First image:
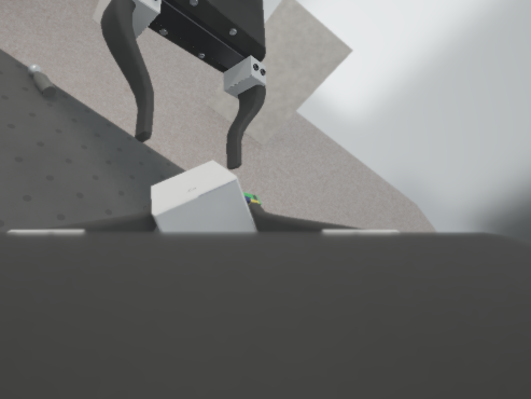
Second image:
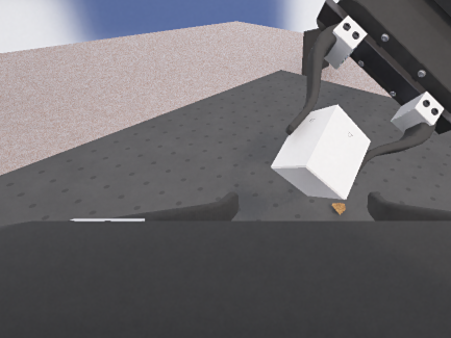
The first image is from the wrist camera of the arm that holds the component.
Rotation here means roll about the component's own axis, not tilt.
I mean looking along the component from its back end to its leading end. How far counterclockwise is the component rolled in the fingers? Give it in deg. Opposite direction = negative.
21
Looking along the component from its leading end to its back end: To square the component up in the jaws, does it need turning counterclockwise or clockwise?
Counterclockwise
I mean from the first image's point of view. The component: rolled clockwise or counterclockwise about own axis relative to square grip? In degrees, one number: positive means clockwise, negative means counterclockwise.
-21
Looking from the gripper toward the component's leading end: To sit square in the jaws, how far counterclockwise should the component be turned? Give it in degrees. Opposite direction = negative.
-21
